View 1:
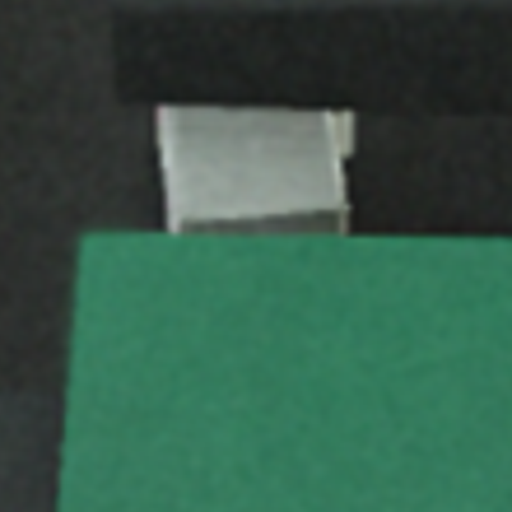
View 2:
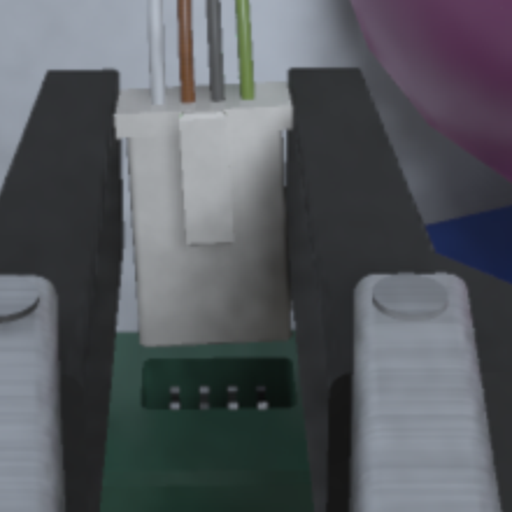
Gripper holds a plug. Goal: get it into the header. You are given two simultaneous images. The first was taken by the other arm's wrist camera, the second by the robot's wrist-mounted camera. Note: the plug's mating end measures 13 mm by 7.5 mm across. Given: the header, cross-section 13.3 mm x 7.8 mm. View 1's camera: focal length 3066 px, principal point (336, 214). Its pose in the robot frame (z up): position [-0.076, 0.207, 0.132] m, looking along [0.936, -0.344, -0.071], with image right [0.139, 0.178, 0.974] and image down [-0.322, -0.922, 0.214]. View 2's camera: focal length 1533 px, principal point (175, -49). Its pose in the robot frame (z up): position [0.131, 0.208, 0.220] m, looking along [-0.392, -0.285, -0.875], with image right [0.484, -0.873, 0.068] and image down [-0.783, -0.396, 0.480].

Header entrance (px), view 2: (218, 382)

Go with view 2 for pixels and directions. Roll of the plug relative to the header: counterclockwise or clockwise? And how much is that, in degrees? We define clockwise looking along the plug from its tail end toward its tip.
0.0°

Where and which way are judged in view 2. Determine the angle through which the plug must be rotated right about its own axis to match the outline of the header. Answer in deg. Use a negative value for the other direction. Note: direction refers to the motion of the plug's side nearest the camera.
0.0
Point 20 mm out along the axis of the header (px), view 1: (307, 54)

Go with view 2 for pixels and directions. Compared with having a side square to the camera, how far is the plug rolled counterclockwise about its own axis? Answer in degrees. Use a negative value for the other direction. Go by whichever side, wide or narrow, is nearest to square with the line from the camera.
-1.0
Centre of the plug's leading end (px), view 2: (215, 327)
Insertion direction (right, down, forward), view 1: [-0.01, 0.76, -0.65]

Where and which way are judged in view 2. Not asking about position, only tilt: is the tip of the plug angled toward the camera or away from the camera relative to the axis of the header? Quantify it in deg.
Toward, 7.7°

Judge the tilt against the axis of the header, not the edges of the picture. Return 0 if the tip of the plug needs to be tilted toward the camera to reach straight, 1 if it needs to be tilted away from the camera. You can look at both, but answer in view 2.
1
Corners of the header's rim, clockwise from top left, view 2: (143, 358), (292, 356), (297, 408), (139, 409)

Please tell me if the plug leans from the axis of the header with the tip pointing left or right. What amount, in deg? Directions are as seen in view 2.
Right, 2.2°
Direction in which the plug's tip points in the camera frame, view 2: [0.06, 0.98, 0.17]
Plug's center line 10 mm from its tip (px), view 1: (242, 132)
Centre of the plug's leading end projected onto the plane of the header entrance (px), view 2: (216, 371)

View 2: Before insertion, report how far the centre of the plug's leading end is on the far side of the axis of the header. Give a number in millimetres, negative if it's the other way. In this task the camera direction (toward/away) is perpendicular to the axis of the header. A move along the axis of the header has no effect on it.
+2
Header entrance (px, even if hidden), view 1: (299, 376)
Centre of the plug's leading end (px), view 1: (264, 298)
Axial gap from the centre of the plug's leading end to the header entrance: 4 mm
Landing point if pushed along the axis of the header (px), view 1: (262, 374)

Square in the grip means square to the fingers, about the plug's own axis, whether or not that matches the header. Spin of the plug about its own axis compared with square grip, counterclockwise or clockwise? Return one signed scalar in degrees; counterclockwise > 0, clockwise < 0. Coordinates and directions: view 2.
-0.2
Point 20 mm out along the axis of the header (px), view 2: (215, 172)
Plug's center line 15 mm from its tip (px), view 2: (206, 161)
